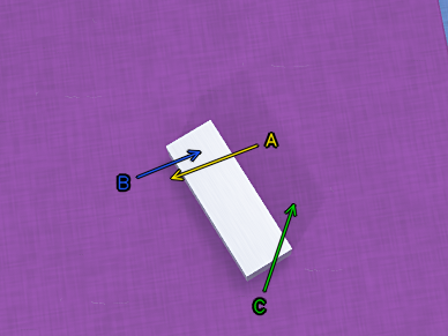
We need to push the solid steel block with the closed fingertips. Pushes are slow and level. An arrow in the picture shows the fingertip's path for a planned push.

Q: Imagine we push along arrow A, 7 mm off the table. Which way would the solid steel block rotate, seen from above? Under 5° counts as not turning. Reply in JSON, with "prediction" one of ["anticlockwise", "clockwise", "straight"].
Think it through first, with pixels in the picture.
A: The push goes from (257, 145) to (172, 178).
In the picture, it goes mostly left.
The center of mass is at (229, 201).
The push's line passes above the center of mass.
Pushing left, above the center of mass, turns it counterclockwise.
Answer: {"prediction": "anticlockwise"}
